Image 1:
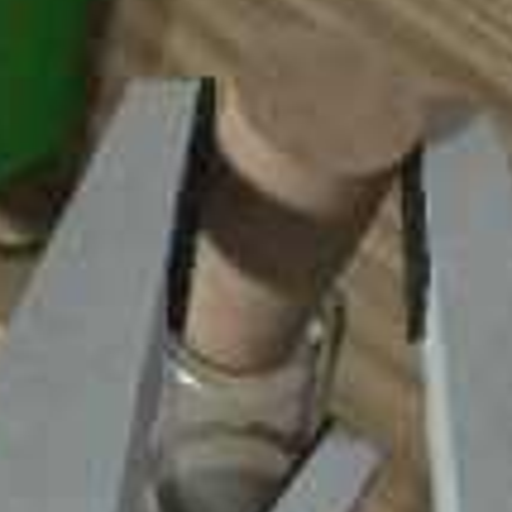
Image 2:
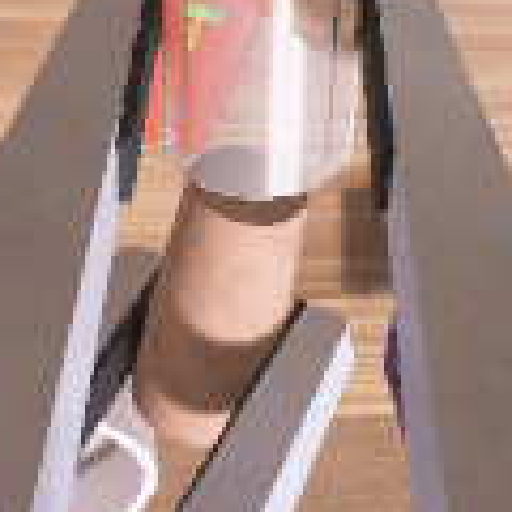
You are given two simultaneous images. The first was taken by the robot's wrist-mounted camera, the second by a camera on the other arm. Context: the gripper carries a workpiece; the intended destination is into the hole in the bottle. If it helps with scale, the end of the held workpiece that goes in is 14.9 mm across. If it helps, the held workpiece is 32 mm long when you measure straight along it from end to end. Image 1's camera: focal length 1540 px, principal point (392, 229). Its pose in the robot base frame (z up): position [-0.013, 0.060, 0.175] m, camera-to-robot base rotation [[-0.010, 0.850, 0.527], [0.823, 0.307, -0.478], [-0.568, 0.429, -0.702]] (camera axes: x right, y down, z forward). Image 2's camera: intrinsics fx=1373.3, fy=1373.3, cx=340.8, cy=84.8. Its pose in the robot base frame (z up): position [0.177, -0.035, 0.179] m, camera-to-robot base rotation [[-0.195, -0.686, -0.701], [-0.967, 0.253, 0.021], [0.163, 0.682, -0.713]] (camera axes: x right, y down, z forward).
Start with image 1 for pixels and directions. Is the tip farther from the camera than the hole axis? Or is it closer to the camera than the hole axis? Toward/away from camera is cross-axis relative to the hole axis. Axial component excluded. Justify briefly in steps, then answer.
Image 1: tip at (239, 311), hole at (247, 310)
Image 2: tip at (249, 184), hole at (256, 145)
Let g be the gap along the axis, d the offset away from image 1's camera, and s the offset to the right in image 1
s ≈ -0.7 mm
In image 1 it looks -0.2 mm out along the axis: 0.56 g + 0.83 d = -0.2
In image 2 it looks 4.0 mm out along the axis: 0.84 g - 0.47 d - 0.26 s = 4.0
Solving: g = 3.2 mm, d = -2.4 mm
=> closer
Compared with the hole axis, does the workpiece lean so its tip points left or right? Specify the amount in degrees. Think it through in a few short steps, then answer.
Tip at (239, 311)
30 mm back along its center line: (323, 111)
If it were straight, that would be at (255, 101)
The difference has a component of 68.4 px right
At about 12.4 px/mm, that's 68.4 / 12.4 = 5.5 mm
Its rear end leans asin(5.5 / 30) = 11° that way, so its tip points left
=> left, 11 degrees
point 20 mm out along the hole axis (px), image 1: (257, 182)
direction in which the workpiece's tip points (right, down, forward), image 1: [-0.30, 0.58, 0.76]
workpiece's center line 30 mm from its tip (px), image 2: (201, 381)
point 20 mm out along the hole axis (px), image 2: (250, 297)
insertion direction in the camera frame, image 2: [0.06, -0.87, -0.50]
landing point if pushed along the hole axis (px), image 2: (250, 158)
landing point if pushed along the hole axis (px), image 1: (238, 330)
